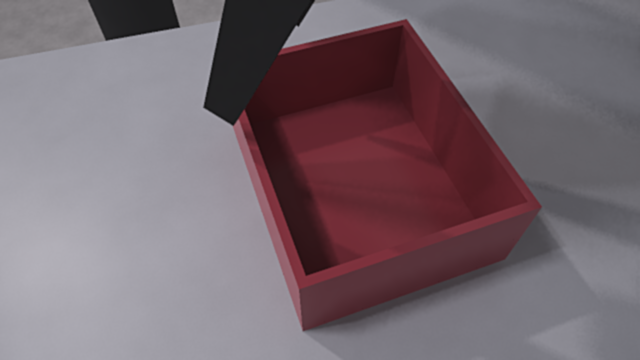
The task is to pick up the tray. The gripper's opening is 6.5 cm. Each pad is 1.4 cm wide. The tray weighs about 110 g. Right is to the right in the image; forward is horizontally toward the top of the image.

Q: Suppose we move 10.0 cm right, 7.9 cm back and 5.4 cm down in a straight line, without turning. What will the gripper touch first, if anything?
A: The tray
